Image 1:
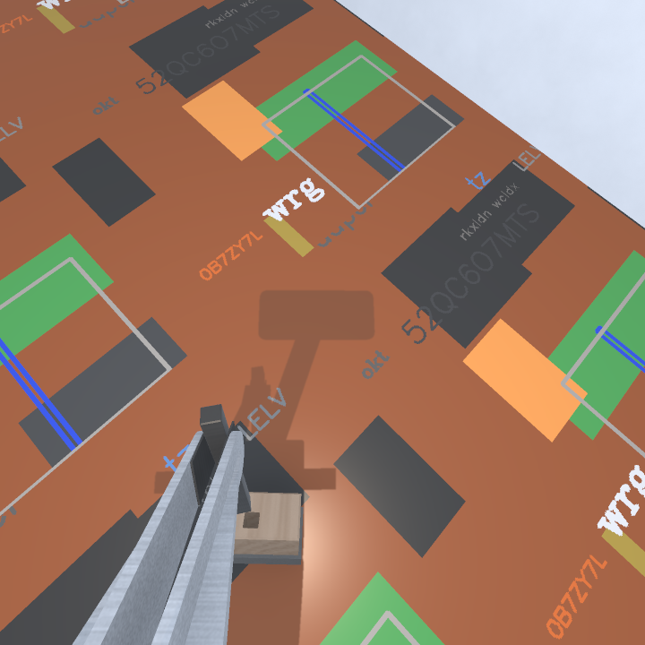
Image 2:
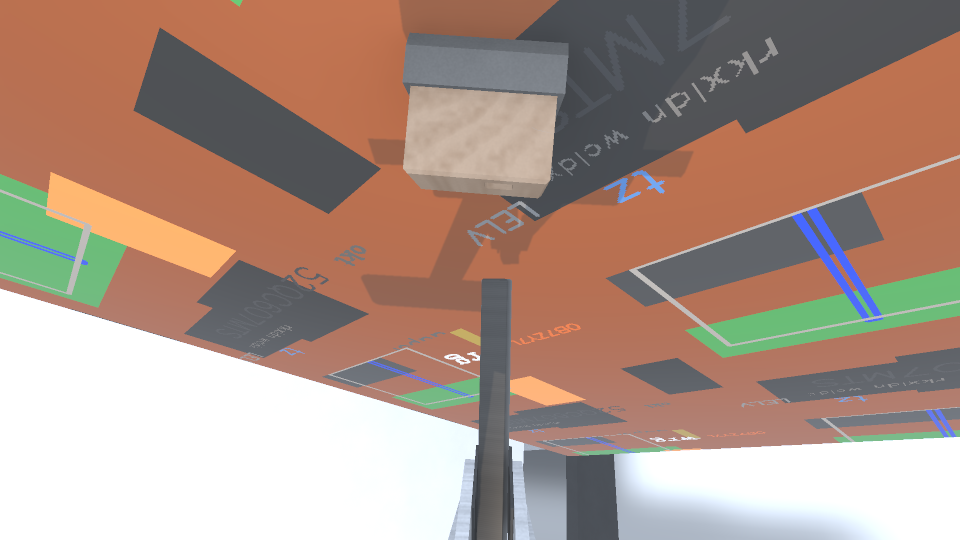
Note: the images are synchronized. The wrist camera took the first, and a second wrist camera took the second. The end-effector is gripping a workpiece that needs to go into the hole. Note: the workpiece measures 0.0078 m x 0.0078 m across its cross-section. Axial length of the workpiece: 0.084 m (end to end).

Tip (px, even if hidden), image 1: (243, 505)
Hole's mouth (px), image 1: (251, 520)
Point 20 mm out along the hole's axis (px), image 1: (249, 505)
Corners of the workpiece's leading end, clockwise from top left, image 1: (236, 500), (249, 497), (250, 510), (236, 513)
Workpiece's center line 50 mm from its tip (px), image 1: (226, 458)
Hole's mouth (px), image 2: (498, 186)
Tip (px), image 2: (497, 278)
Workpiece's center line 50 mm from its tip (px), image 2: (494, 445)
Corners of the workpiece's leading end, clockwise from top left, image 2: (483, 278), (506, 278), (510, 278), (488, 278)
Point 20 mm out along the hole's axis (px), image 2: (493, 249)
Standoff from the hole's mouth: 29 mm
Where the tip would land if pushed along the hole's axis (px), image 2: (505, 184)
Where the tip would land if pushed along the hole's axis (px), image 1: (247, 526)

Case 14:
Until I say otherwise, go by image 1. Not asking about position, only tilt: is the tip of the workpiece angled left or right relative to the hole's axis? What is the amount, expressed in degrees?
Right, 4°

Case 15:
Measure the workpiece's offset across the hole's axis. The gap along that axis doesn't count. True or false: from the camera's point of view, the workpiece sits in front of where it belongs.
True

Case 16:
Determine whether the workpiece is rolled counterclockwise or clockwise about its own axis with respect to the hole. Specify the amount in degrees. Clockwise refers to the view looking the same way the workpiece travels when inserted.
Counterclockwise, 12°

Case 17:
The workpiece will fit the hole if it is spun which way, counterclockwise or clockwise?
clockwise

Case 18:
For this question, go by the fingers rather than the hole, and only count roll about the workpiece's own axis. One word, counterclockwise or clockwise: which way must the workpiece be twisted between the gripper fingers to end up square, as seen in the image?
clockwise

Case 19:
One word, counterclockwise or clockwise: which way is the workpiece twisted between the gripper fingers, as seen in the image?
counterclockwise
